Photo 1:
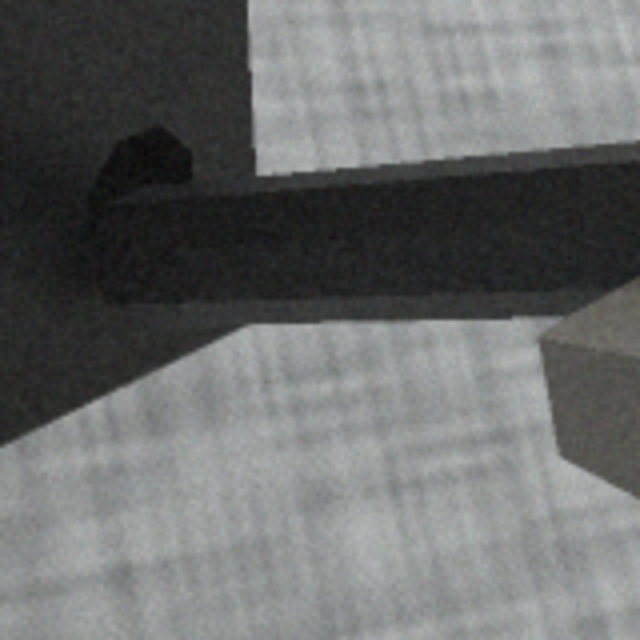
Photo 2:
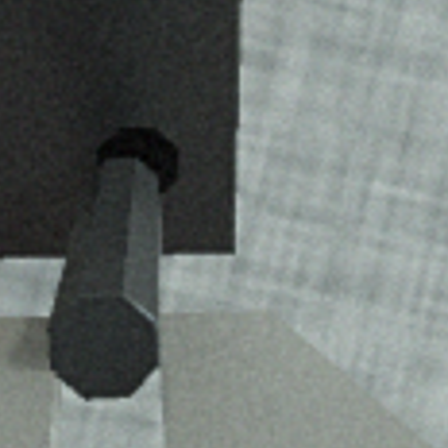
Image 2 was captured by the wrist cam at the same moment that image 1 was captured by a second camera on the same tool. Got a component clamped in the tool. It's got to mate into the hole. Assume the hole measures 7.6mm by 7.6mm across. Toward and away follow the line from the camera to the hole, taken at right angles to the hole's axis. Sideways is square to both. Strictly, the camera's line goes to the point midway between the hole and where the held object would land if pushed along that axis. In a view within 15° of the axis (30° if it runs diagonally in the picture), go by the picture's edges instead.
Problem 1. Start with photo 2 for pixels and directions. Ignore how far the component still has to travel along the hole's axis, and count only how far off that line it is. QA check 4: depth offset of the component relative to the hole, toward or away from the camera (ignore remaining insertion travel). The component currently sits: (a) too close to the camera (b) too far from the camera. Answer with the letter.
b
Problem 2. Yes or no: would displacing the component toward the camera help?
Yes
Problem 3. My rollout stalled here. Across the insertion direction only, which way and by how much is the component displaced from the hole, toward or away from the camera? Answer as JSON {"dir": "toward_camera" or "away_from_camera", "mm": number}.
{"dir": "away_from_camera", "mm": 2}
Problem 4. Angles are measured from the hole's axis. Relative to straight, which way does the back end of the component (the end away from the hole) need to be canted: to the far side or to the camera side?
Far side
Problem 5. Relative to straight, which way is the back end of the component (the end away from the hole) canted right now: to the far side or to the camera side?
Camera side
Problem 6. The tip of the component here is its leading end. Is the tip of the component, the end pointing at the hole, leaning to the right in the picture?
Yes
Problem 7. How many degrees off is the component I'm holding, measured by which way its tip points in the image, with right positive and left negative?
2°
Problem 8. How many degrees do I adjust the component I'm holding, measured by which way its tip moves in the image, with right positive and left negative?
-2°
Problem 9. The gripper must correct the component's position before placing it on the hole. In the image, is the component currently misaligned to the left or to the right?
To the left
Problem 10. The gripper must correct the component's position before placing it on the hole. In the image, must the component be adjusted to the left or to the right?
To the right
